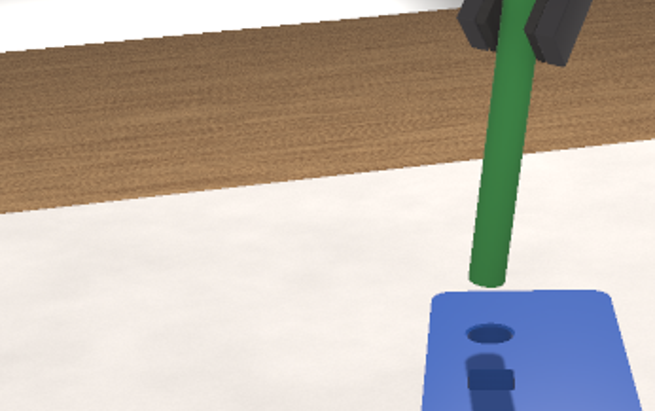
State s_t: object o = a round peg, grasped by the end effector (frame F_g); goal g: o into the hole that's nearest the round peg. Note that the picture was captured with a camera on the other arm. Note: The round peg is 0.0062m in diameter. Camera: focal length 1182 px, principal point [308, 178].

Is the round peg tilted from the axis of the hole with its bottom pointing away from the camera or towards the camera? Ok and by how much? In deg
3° away
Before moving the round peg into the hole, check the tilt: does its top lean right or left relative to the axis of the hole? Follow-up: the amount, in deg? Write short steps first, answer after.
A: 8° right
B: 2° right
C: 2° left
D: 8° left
Bottom at [486, 279]
30 mm back along its center line: [508, 111]
If it were straight, that would be at [481, 107]
The difference has a component of 27.2 px right
At about 6.26 px/mm, that's 27.2 / 6.26 = 4.3 mm
Its top leans asin(4.3 / 30) = 8° that way, so its bottom points left
Final answer: A
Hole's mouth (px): [490, 333]
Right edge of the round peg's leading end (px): [505, 281]
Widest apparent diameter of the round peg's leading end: 37 px
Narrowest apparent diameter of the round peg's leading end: 15 px
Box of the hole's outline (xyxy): [467, 324, 512, 342]
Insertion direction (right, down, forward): [0.07, 0.96, 0.28]
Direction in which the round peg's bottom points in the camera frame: [-0.07, 0.93, 0.36]
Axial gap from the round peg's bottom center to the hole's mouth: 10.3 mm
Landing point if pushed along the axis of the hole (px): [488, 335]
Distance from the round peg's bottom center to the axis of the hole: 0.8 mm
